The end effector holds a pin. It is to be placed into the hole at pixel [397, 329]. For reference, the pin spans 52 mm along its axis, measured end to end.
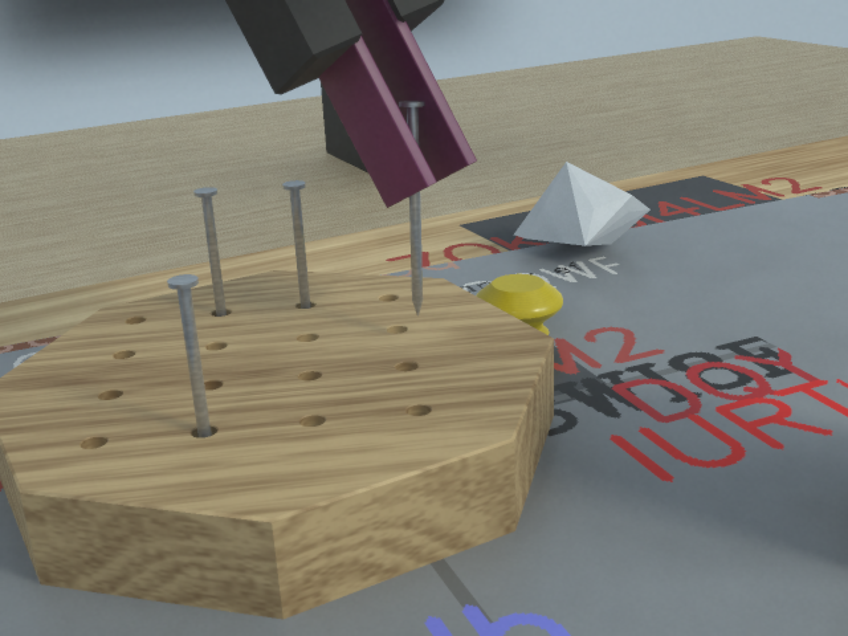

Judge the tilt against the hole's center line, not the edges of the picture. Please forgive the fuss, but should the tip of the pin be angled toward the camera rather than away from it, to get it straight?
No
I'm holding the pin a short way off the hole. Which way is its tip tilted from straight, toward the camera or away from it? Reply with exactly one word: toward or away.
toward
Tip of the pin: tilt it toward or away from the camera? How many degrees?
Away, 6.2°
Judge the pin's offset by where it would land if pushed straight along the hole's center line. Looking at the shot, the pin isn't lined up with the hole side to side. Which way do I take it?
Left
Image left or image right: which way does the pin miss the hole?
Image right
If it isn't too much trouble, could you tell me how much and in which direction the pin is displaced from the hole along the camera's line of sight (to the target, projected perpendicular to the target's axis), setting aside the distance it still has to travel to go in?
7.5 mm toward the camera
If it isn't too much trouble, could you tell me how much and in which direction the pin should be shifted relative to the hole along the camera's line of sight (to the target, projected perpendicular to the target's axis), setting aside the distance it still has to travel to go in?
7.5 mm away from the camera
